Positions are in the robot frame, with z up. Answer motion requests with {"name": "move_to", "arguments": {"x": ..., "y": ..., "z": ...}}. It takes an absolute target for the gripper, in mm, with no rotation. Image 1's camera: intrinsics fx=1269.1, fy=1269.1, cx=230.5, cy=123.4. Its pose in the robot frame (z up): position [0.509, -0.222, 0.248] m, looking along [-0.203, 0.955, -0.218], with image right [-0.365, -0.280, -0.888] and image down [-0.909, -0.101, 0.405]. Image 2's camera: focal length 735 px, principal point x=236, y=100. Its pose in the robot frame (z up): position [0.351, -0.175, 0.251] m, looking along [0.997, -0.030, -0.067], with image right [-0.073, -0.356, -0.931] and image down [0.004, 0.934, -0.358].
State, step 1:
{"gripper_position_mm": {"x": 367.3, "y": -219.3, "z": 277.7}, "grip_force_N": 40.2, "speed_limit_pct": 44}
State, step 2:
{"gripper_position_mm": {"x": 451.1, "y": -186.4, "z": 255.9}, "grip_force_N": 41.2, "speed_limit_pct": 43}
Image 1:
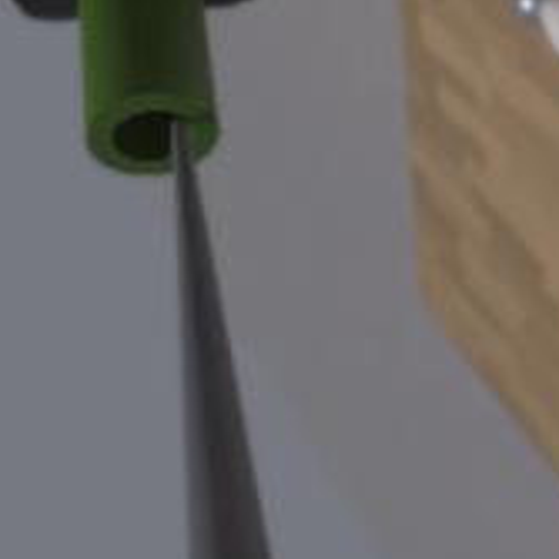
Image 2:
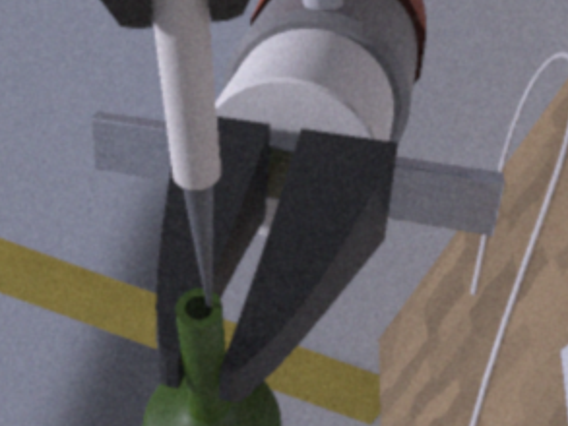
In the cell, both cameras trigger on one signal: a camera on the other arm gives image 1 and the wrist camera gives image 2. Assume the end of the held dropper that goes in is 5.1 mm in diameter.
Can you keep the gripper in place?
{"name": "move_to", "arguments": {"x": 451.1, "y": -186.4, "z": 255.9}}
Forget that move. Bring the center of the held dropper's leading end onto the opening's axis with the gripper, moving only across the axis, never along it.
{"name": "move_to", "arguments": {"x": 450.8, "y": -185.2, "z": 257.7}}
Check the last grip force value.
41.2 N
